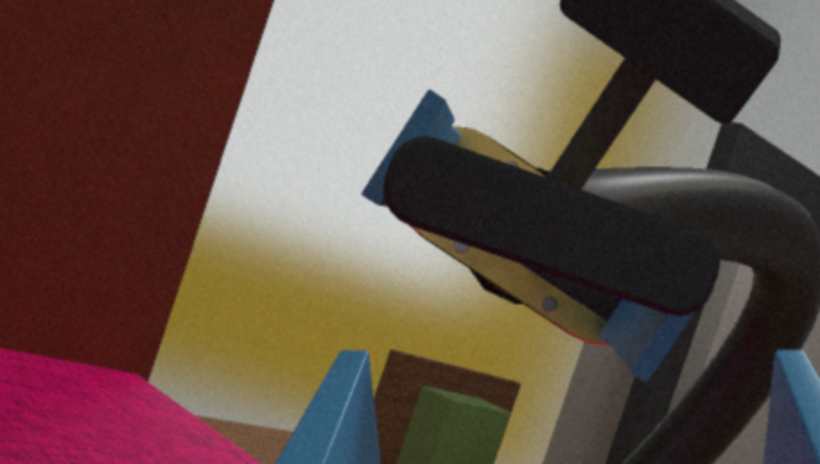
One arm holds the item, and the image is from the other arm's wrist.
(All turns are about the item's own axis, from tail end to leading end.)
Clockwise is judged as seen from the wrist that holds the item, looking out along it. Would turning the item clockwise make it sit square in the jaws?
no
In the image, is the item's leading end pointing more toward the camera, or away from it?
toward
